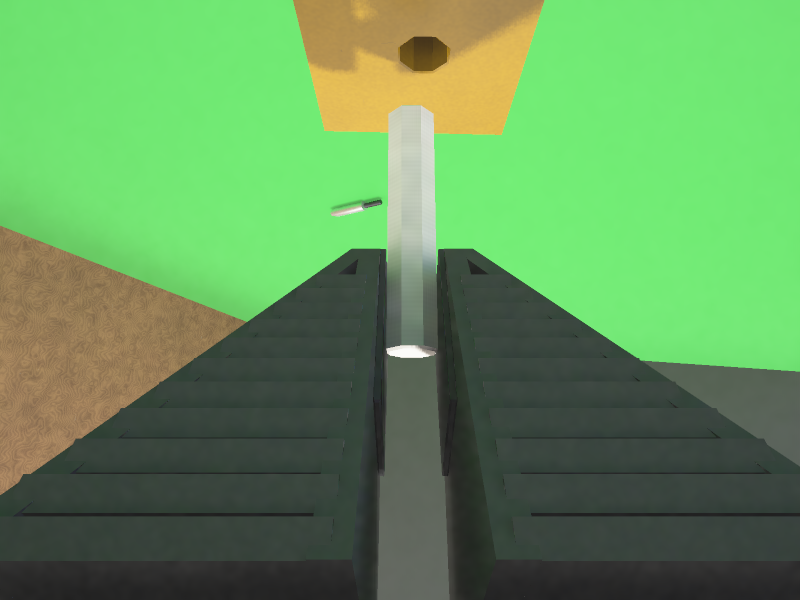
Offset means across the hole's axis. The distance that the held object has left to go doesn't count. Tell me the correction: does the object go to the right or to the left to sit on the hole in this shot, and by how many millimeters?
To the right, 2.0 millimeters

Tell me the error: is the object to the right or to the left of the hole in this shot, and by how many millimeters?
To the left, 2.0 millimeters

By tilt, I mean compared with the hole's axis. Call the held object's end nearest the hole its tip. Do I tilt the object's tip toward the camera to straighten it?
Yes.

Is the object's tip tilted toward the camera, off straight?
No.

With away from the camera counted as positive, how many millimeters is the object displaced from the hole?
-1.6 mm

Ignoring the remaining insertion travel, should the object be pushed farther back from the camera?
Yes.
